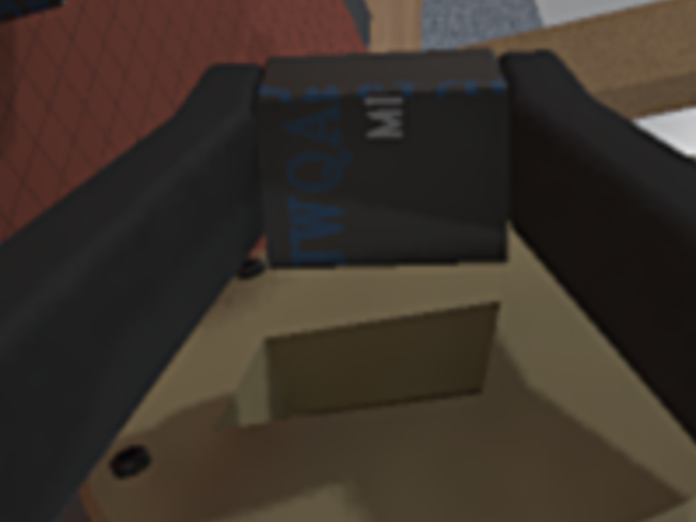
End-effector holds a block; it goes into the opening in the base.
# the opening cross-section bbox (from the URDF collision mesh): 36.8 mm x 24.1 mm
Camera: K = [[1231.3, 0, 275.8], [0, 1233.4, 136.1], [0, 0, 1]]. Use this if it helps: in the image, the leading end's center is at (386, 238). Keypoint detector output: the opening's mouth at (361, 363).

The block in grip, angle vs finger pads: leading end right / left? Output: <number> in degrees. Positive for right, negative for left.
0.0

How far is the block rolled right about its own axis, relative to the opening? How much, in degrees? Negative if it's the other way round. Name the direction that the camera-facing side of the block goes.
11.6

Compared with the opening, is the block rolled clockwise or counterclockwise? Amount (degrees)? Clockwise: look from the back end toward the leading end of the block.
Counterclockwise, 11.6°

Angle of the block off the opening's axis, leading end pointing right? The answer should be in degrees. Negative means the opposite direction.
-13.8

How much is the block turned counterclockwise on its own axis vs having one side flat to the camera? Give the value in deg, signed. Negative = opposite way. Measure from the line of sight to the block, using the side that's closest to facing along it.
0.0

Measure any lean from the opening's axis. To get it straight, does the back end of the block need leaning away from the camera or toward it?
Away from the camera

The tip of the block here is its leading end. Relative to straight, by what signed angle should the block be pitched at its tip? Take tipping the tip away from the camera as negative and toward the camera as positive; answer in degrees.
+4.5°

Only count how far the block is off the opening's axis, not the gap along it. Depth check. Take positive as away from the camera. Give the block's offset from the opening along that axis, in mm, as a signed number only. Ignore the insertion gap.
+2

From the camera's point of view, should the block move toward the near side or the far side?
Toward the near side.

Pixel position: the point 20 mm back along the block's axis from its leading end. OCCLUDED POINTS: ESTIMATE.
(380, 98)

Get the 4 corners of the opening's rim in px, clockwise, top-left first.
(263, 337), (501, 300), (482, 394), (214, 429)

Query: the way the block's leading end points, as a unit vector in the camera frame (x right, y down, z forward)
[0.07, 0.94, 0.35]

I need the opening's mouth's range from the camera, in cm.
17.2 cm

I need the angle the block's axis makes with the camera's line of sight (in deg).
64.6°

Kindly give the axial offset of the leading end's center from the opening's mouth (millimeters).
15 mm

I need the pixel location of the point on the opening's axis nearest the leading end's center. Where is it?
(328, 264)

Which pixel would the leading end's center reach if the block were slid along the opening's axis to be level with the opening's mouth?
(417, 337)
